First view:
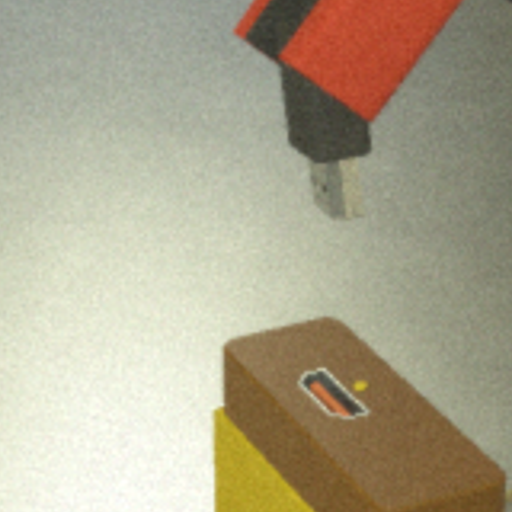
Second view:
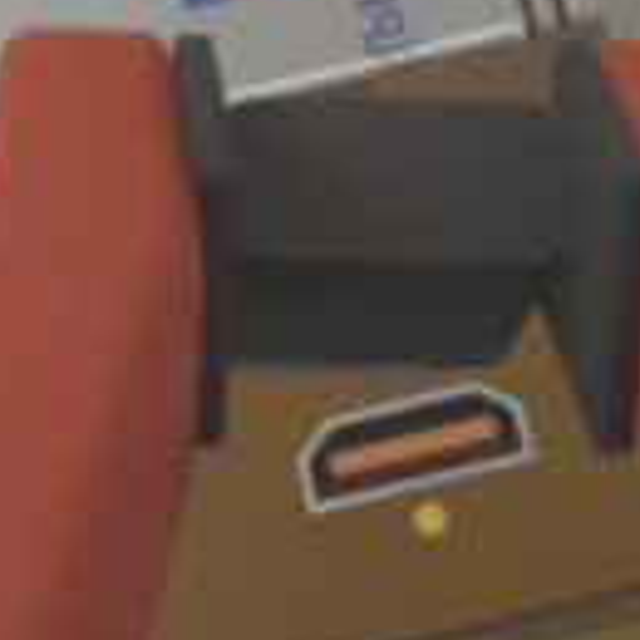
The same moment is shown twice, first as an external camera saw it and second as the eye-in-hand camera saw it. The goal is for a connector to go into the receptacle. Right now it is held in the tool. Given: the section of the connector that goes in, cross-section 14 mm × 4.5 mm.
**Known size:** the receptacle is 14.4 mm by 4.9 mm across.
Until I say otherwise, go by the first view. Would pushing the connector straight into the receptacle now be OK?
Not yet. Swing the connector's tail end 6.9° to the right and 12.5° nearer to the camera, pivoting on its bottom. Turn it 11.8° anticlockwise, as seen from its tail end. Shift the connector 0.9 mm to the left and 1.2 mm further from the camera. Then push it straight in.
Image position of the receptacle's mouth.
(330, 394)
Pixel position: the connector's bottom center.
(337, 210)
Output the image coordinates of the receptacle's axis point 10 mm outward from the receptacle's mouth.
(330, 337)
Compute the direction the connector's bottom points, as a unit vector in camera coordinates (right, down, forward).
[0.12, 0.97, 0.22]
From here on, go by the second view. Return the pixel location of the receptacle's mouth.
(411, 443)
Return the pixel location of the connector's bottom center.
(331, 340)
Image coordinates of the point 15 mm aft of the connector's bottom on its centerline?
(363, 257)
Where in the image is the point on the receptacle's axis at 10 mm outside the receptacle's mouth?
(395, 410)
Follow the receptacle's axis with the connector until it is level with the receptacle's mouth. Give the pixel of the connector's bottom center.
(391, 452)
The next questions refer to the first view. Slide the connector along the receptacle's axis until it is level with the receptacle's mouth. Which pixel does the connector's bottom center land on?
(336, 398)
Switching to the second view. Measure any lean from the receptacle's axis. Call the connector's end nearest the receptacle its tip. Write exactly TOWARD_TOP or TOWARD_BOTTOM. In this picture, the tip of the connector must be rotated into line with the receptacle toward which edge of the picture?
TOWARD_TOP
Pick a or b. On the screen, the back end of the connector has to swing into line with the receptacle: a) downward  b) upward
a
